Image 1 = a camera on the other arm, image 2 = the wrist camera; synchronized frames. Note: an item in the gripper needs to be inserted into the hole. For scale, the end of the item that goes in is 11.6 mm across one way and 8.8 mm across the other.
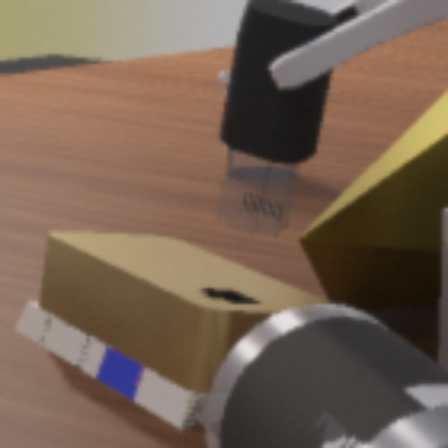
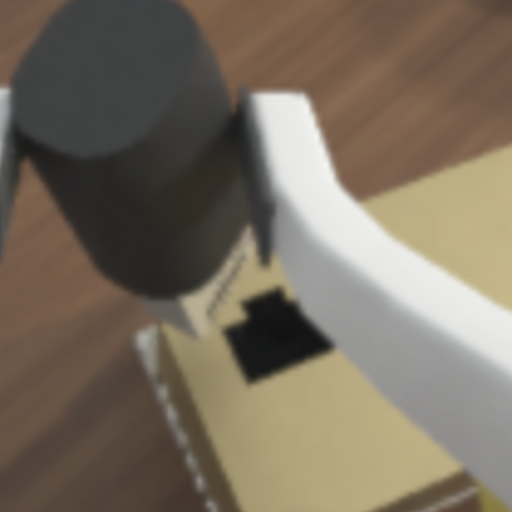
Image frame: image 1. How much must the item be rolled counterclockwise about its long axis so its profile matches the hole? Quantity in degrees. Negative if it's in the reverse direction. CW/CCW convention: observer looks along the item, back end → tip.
-36
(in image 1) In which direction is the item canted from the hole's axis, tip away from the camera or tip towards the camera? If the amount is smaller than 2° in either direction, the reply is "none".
Away
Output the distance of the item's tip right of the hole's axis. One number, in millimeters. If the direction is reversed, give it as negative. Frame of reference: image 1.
2
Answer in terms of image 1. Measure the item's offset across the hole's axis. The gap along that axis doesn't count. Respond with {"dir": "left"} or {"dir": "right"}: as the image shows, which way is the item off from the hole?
{"dir": "right"}
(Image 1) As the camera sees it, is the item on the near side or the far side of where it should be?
the near side
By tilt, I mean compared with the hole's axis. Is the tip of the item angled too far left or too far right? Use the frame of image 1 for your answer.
Too far left
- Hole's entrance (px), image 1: [231, 296]
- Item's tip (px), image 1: [252, 223]
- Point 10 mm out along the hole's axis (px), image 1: [239, 244]
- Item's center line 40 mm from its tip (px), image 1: [292, 13]
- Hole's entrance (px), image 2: [281, 337]
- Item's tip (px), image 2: [202, 280]
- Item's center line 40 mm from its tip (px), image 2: [104, 68]
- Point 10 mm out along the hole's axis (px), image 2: [292, 303]
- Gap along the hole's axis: 16 mm
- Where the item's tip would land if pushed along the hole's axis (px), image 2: [194, 337]
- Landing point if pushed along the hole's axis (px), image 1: [240, 307]
